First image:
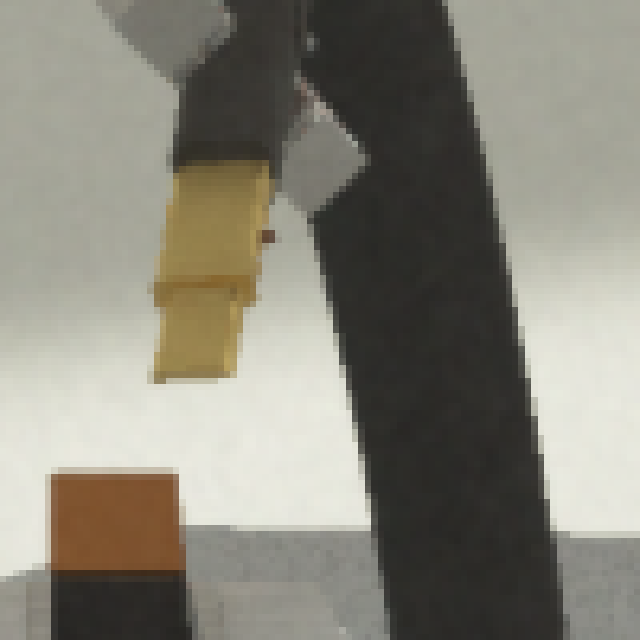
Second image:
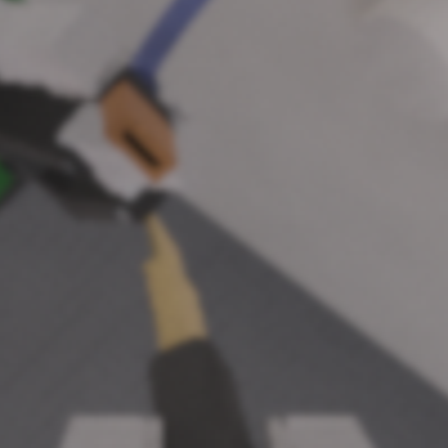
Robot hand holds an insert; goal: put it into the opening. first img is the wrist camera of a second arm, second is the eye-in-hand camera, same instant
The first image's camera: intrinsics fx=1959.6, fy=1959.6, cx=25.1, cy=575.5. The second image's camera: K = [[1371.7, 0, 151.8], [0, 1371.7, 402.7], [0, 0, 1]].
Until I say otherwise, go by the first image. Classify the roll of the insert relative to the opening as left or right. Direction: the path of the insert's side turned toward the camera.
Left

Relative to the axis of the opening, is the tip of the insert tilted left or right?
Left

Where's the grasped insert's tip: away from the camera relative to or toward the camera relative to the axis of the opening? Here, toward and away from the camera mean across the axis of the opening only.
Toward

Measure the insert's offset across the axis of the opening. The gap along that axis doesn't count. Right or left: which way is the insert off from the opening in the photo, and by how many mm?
Right, 8 mm

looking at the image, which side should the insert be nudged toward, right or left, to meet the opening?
left

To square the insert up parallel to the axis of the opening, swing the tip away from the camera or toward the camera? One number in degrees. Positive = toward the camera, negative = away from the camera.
1.8
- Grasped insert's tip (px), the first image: (190, 375)
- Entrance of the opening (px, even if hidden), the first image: (113, 488)
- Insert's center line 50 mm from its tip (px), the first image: (240, 72)
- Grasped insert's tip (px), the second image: (160, 233)
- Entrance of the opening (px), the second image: (140, 150)
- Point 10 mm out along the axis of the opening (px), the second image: (143, 177)
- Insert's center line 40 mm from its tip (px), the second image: (200, 418)
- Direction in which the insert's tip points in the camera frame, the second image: [-0.12, -0.68, 0.72]
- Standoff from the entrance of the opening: 12 mm
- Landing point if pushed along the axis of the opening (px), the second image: (156, 198)
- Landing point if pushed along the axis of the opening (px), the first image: (198, 459)

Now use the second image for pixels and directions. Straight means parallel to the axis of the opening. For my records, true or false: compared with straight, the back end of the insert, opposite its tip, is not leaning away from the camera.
False

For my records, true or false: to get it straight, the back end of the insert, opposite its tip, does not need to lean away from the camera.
True
